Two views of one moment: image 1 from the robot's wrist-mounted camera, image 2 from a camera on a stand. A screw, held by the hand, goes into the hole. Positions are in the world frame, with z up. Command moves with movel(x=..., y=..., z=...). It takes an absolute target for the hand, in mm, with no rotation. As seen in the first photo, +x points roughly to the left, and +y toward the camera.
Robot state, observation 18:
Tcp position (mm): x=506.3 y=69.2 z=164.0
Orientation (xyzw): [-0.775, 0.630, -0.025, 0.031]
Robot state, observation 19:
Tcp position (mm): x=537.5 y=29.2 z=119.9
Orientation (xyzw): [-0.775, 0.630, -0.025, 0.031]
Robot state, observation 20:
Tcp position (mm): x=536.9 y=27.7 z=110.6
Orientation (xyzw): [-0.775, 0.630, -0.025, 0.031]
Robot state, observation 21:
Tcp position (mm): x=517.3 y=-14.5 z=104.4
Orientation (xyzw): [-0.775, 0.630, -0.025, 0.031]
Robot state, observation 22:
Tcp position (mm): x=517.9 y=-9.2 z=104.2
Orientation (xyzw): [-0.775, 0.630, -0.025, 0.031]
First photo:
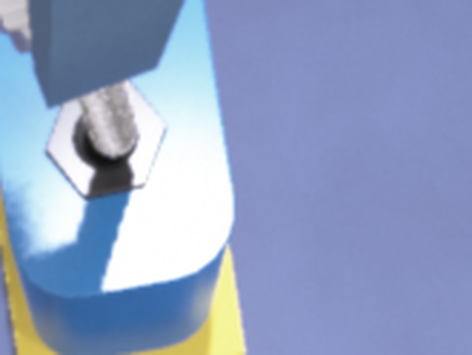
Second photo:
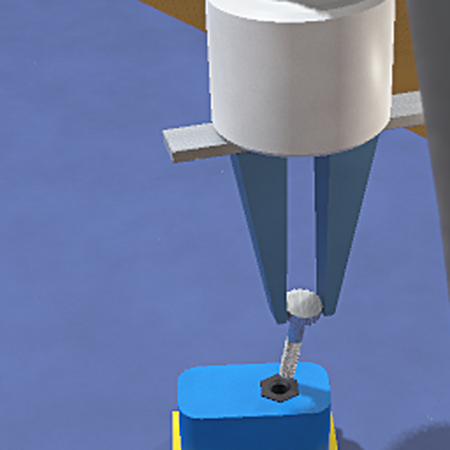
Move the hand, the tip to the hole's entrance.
movel(x=519.1, y=-12.9, z=96.3)
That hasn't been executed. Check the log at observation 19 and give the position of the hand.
x=537.5 y=29.2 z=119.9
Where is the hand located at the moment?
x=517.9 y=-9.2 z=104.2
